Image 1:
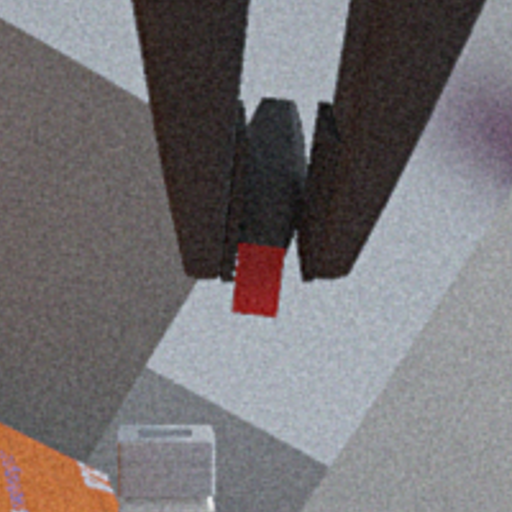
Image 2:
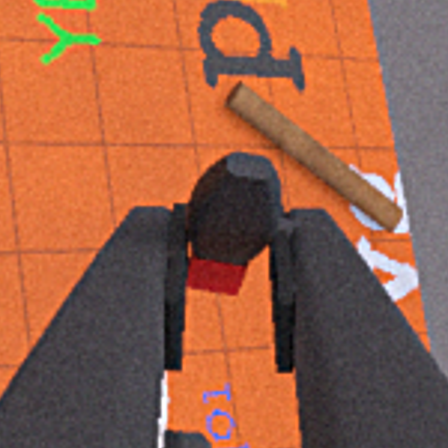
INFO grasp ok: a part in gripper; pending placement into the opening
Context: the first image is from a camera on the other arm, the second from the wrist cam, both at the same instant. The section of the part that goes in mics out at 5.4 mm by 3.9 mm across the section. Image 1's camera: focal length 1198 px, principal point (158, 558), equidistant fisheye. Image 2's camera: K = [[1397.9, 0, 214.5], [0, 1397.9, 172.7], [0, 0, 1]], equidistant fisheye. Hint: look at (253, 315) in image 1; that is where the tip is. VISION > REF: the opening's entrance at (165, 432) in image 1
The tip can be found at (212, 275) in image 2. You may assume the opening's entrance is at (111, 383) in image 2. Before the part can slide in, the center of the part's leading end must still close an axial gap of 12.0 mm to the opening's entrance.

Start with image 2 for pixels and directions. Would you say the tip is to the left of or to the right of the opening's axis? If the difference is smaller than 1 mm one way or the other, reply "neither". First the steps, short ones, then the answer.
Tip at (212, 275), opening at (111, 383)
Gap along the axis ≈ 12.0 mm
Pushed straight in, it lands at (212, 310)
Its miss has a component of 109.0 px to the right
Scale that way ≈ 9.3 px/mm
Offset = 109.0 / 9.3 = 11.7 mm
=> right
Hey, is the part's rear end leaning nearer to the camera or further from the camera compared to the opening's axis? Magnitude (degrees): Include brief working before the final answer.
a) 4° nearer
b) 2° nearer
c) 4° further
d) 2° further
Tip at (212, 275)
20 mm back along its center line: (240, 191)
If it were straight, that would be at (213, 202)
The difference has a component of 8.6 px further from the camera
At about 10.7 px/mm, that's 8.6 / 10.7 = 0.8 mm
Its rear end leans asin(0.8 / 20) = 2° that way, so its tip points nearer to the camera
=> d
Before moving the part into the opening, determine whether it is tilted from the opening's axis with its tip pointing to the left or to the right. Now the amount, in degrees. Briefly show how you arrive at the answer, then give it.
Tip at (212, 275)
20 mm back along its center line: (240, 191)
If it were straight, that would be at (213, 202)
The difference has a component of 28.4 px to the right
At about 11.46 px/mm, that's 28.4 / 11.46 = 2.5 mm
Its rear end leans asin(2.5 / 20) = 7° that way, so its tip points to the left
=> left, 7°
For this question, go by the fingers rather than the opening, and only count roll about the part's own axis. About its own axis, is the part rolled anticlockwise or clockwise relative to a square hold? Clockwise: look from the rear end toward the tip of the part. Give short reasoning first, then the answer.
Across its tip, its midline runs from (186, 270) to (239, 279)
Square in the fingers, that would run from (186, 273) to (239, 276)
So it's rolled about 7° clockwise
=> clockwise
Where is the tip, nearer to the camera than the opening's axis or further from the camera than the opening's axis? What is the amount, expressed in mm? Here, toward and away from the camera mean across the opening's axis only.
further, 6.8 mm
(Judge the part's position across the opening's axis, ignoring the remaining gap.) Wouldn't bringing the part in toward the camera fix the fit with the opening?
Yes
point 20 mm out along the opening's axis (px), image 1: (165, 249)
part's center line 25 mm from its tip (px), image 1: (278, 101)
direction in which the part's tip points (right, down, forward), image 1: [-0.11, 0.96, 0.24]
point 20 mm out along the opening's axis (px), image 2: (97, 331)
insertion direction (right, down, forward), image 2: [-0.01, 0.38, 0.92]
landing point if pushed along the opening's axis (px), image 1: (252, 417)
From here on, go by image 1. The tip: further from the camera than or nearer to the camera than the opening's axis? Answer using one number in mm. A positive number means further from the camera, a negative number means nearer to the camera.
9.3
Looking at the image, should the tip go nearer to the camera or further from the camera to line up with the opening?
nearer
